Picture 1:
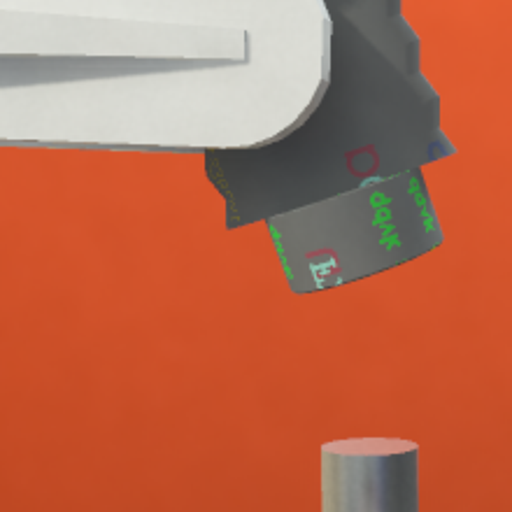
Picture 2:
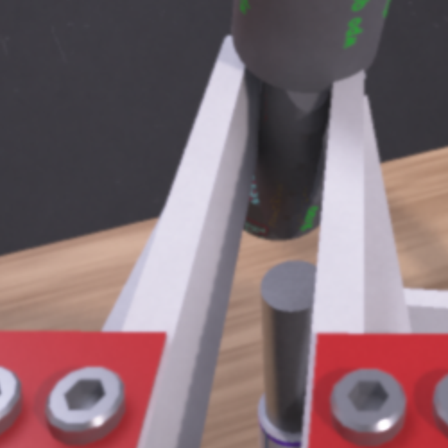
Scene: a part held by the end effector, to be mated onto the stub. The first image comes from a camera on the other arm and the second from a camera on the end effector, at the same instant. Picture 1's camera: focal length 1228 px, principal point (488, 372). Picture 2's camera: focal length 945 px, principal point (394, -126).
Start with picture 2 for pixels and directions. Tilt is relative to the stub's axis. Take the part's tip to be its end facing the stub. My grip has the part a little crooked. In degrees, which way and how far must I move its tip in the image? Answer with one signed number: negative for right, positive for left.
-7°
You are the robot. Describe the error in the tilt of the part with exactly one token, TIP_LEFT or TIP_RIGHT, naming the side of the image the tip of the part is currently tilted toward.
TIP_LEFT
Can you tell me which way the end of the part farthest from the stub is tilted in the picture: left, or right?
Right
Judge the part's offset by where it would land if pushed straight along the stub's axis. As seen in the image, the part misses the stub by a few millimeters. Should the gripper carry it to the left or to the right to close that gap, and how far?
To the right, 2.2 mm
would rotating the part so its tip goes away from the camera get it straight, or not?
no
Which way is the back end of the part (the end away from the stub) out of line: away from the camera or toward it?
Toward it
